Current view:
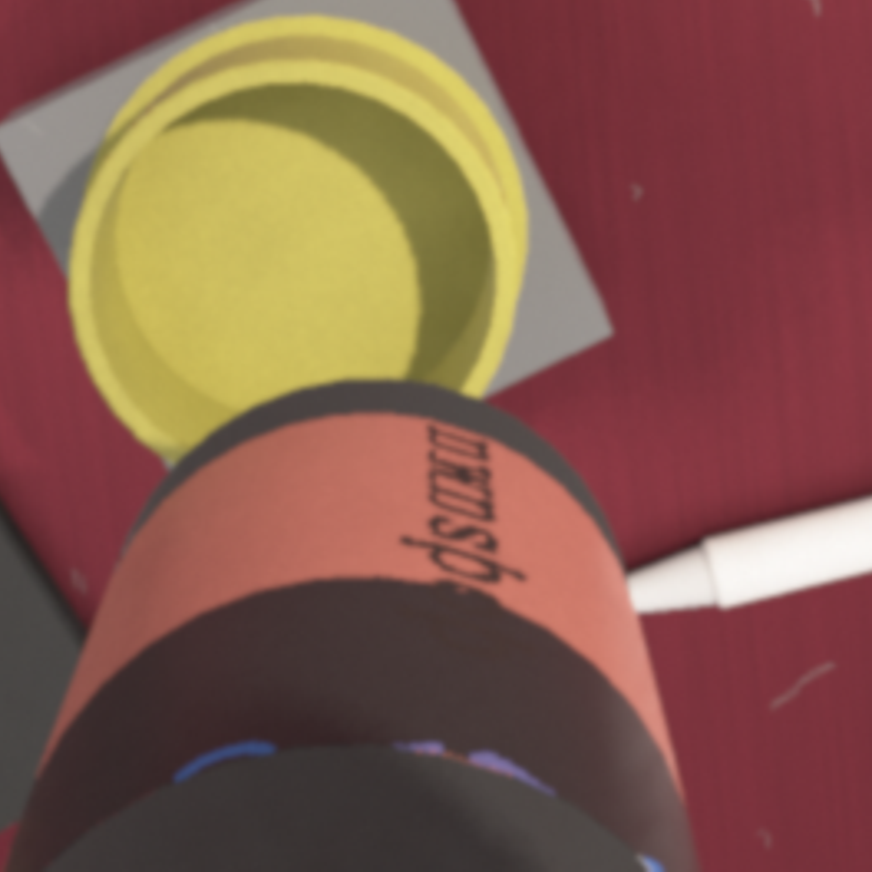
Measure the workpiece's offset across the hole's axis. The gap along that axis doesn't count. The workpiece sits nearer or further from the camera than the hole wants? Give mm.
Further, 12 mm.
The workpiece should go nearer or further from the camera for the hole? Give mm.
Nearer, 12 mm.
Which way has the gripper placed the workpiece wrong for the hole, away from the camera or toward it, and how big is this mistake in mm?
Away from the camera, 12 mm.
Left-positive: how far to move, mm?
11 mm
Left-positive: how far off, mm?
-11 mm
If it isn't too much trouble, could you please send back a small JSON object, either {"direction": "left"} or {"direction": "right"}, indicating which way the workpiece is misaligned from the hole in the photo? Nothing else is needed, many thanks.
{"direction": "right"}
